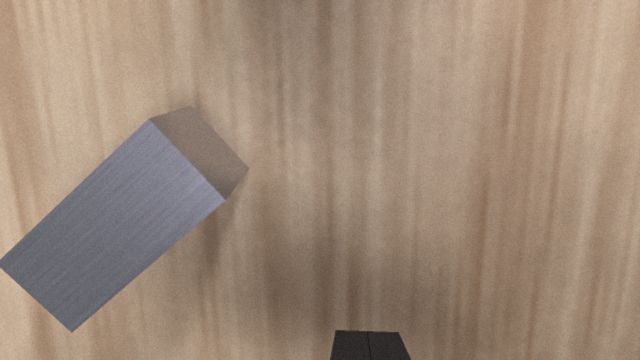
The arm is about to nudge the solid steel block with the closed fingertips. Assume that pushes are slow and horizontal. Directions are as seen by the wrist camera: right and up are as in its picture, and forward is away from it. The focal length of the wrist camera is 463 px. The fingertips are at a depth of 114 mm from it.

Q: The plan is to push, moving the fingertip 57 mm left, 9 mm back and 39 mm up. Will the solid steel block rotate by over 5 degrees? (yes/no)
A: yes

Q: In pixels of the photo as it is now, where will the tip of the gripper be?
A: [116, 184]

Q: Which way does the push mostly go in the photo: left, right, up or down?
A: left

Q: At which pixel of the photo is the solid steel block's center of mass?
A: [135, 211]
